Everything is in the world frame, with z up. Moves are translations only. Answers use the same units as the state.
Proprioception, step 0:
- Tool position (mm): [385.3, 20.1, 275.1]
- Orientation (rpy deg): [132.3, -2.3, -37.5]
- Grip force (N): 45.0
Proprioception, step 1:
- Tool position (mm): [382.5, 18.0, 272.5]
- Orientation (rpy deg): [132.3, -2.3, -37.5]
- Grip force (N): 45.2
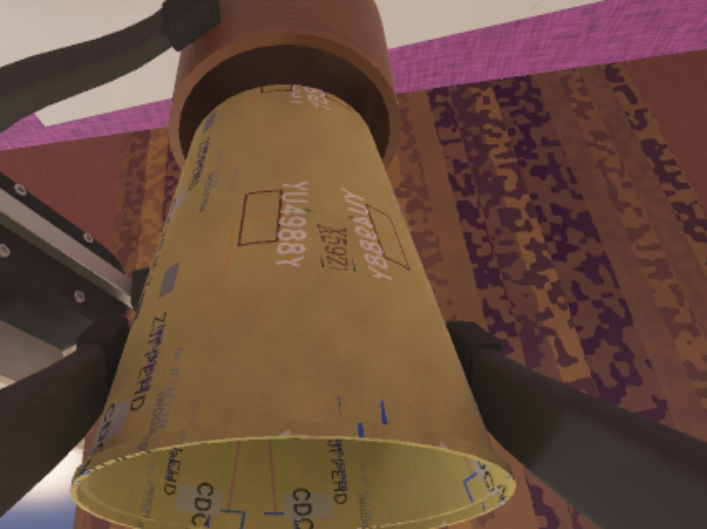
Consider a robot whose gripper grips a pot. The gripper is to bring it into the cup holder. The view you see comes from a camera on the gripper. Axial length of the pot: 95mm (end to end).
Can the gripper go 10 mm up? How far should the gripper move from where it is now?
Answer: [0.0, 0.0, 10.0]
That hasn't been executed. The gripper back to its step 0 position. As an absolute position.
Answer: [385.3, 20.1, 275.1]
